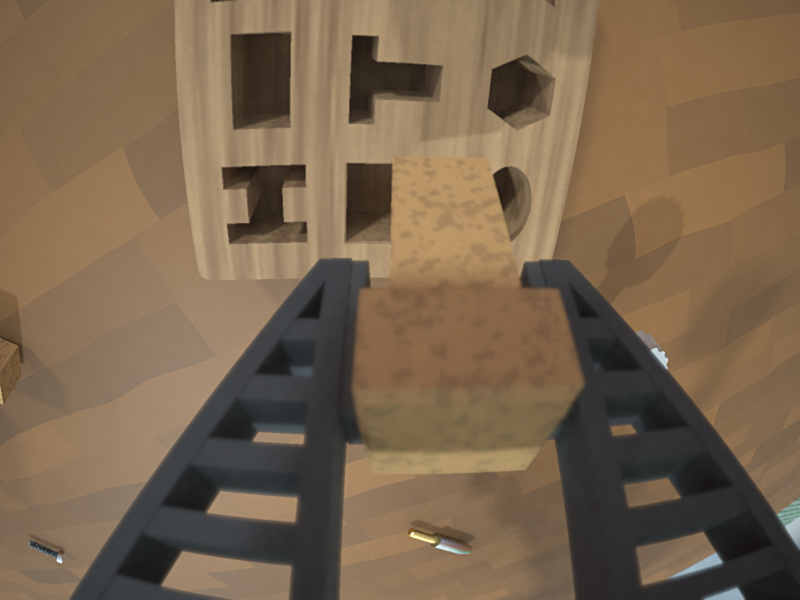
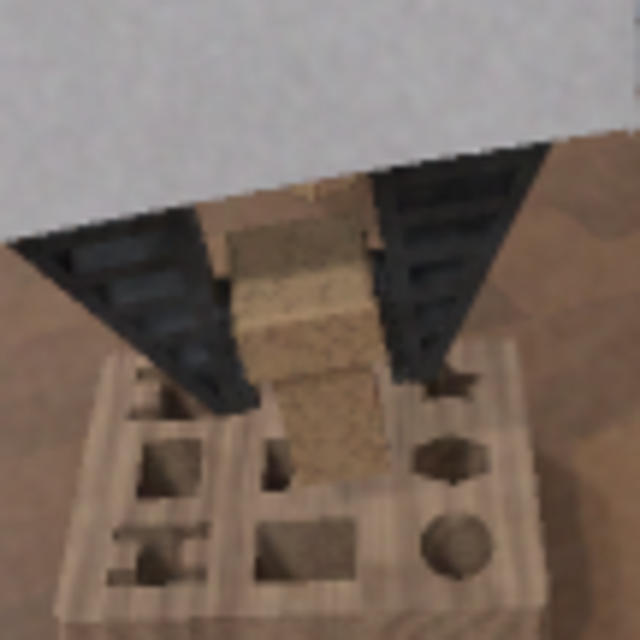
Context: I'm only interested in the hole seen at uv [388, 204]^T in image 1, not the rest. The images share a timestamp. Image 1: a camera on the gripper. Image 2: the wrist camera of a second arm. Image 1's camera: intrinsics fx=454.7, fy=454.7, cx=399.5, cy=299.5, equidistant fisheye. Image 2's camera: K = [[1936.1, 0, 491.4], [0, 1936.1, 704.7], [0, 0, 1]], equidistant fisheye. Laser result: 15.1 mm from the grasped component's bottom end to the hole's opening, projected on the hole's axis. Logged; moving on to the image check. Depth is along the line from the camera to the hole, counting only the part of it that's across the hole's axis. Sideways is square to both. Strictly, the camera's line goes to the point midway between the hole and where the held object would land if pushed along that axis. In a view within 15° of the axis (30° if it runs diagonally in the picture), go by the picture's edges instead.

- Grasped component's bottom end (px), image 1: (438, 194)
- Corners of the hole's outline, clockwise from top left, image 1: (347, 163), (433, 165), (426, 242), (345, 242)
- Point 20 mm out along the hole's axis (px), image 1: (402, 249)
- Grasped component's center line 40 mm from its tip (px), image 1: (458, 424)
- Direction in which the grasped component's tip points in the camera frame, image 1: [0.00, -0.76, 0.65]
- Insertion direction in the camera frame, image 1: [-0.13, -0.54, 0.83]
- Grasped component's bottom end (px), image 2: (341, 444)
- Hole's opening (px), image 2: (307, 549)
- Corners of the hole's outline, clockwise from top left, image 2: (258, 520), (358, 517), (358, 579), (254, 582)
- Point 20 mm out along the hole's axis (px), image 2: (300, 447)
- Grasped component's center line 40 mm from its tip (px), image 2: (300, 274)
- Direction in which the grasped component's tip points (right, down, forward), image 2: [0.09, 0.51, 0.86]
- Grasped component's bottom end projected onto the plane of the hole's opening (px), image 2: (344, 519)
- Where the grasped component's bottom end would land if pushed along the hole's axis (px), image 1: (421, 168)

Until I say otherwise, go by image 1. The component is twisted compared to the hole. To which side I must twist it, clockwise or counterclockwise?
Clockwise

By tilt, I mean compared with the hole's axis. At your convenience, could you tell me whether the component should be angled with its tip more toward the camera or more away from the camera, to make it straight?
Away

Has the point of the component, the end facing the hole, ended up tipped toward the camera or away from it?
Toward the camera

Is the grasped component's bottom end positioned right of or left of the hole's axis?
Right

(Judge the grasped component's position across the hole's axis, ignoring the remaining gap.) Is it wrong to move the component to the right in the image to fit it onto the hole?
Yes

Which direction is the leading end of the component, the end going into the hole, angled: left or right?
right

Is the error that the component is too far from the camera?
No

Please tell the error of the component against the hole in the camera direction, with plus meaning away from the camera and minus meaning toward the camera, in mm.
-4.2 mm

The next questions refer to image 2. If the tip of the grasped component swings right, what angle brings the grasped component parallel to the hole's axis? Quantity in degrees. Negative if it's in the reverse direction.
-7
